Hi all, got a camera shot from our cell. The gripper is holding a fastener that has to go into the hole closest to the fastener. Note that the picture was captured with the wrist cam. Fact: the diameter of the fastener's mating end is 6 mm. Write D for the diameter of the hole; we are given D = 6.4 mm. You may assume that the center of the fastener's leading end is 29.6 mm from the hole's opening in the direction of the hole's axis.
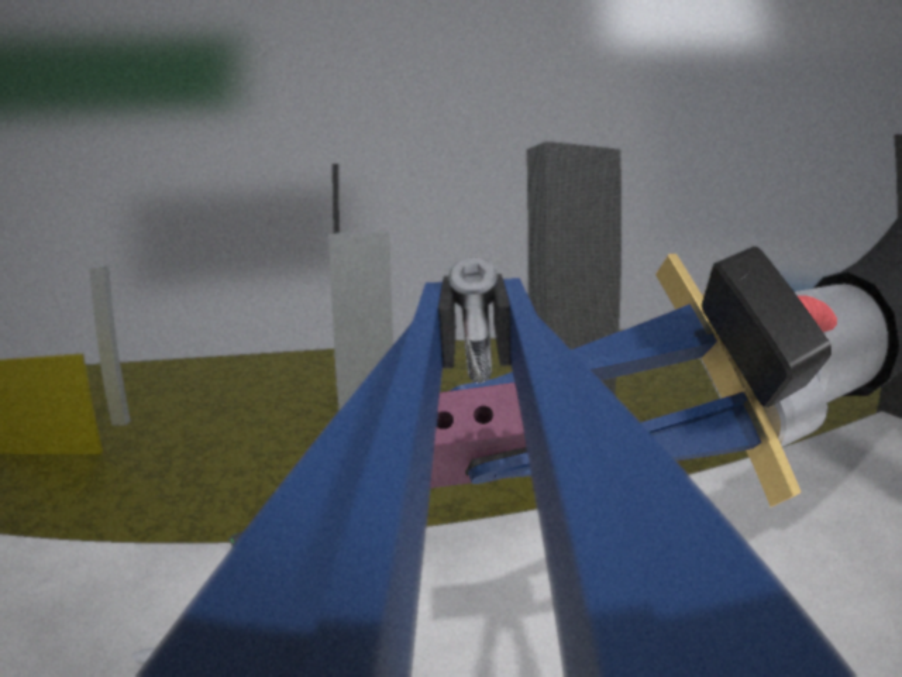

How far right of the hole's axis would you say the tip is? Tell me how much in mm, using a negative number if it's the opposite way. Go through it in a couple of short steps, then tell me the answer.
Tip at (479, 373), hole at (483, 414)
Gap along the axis ≈ 29.6 mm
Pushed straight in, it lands at (481, 417)
Its miss has a component of 2.4 px left
Scale that way ≈ 3.21 px/mm
Offset = 2.4 / 3.21 = 0.7 mm
Final answer: -0.7
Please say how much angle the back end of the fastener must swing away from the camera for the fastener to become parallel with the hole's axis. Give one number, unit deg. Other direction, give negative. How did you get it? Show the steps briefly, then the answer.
If it were straight, the fastener would be seen about 28° from end-on
It's seen about 28° from end-on
Its back end leans 28 - 28 = 0°
Final answer: 0
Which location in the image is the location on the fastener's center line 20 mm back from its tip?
(476, 330)
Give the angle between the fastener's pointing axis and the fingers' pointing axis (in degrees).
54
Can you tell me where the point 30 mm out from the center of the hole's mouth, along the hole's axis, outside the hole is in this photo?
(482, 369)
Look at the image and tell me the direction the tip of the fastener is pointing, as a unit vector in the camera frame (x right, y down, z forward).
[0.08, 0.54, 0.84]
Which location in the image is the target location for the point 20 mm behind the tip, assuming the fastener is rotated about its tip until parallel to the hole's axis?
(478, 331)
